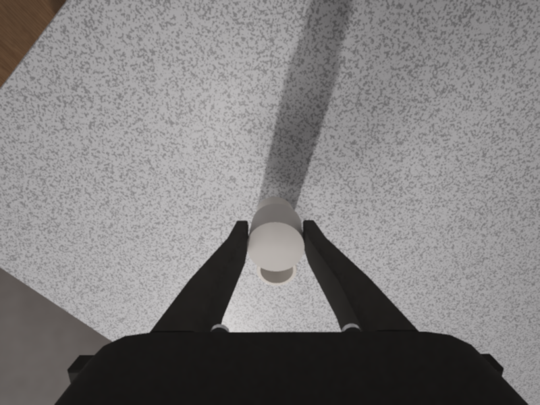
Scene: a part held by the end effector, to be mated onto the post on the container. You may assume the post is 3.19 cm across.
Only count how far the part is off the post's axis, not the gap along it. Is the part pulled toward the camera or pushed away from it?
pulled
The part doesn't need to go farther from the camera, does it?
Yes, it does.
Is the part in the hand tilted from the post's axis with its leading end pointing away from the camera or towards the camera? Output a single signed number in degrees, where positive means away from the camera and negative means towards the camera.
1
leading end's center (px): (276, 226)
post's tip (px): (276, 270)
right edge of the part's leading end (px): (301, 225)
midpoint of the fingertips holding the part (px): (275, 233)
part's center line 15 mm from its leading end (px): (275, 236)
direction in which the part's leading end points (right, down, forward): [0.04, -0.41, 0.91]
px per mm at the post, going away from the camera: 1.0
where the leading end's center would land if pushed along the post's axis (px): (276, 225)
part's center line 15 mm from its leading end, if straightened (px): (276, 237)
